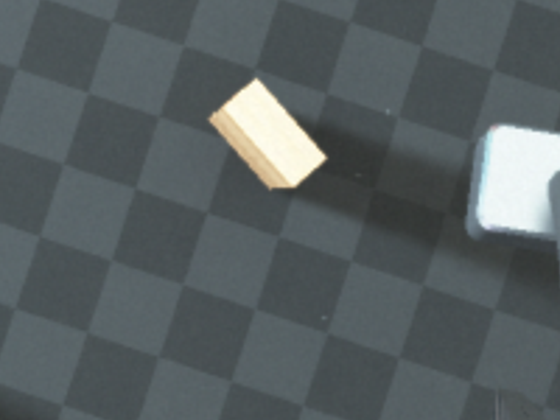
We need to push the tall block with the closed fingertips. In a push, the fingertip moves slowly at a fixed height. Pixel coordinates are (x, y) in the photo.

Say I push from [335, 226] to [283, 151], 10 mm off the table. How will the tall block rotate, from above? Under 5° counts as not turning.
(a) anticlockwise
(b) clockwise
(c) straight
a
